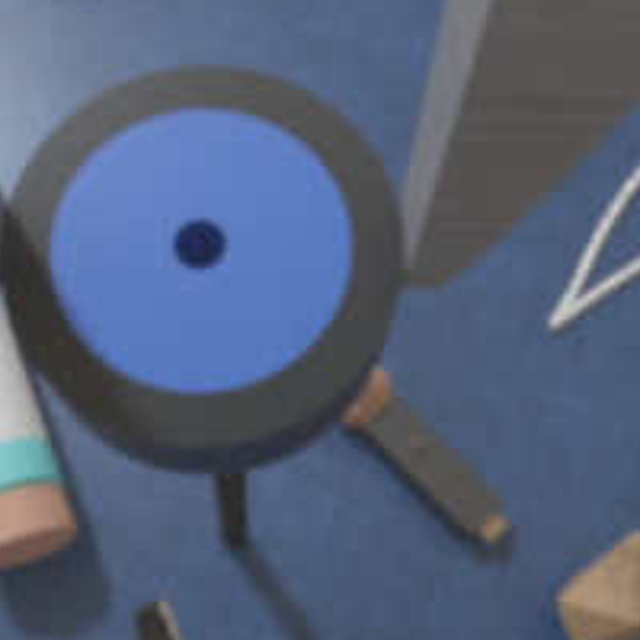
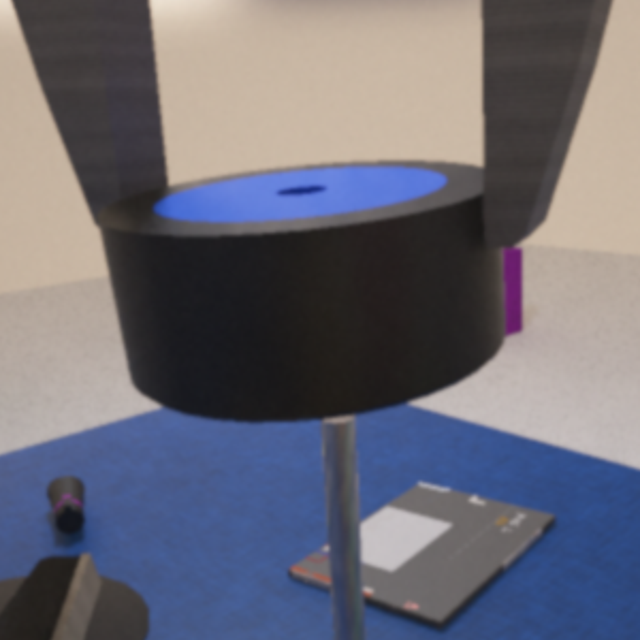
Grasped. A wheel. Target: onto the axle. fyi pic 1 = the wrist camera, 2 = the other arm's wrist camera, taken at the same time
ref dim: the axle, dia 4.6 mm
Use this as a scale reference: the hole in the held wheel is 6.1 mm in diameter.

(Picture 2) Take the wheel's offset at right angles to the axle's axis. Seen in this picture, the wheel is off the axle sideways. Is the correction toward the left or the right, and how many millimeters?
Toward the right, 1.7 mm
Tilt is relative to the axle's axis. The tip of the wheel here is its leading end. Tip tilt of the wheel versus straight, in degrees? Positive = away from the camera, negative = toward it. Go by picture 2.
+4°
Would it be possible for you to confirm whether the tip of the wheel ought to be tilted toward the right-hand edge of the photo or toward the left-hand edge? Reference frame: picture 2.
It ought to be tilted toward the left-hand edge.
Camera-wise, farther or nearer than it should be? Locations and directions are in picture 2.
Nearer
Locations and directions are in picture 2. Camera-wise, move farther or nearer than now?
Farther
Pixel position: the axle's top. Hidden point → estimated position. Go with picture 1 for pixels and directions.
(214, 307)
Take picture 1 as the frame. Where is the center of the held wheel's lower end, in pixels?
(209, 298)
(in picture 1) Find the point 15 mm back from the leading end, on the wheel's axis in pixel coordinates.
(202, 258)
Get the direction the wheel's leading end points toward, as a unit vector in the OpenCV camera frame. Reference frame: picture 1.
[0.02, 0.32, 0.95]
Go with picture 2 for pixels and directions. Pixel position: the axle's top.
(337, 416)
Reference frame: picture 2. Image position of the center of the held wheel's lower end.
(320, 347)
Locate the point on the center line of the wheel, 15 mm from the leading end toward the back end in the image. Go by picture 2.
(306, 230)
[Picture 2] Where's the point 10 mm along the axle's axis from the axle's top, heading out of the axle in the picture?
(333, 344)
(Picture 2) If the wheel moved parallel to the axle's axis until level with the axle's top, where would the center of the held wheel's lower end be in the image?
(325, 424)
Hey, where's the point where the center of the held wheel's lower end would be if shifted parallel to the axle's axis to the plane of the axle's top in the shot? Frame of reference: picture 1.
(212, 328)
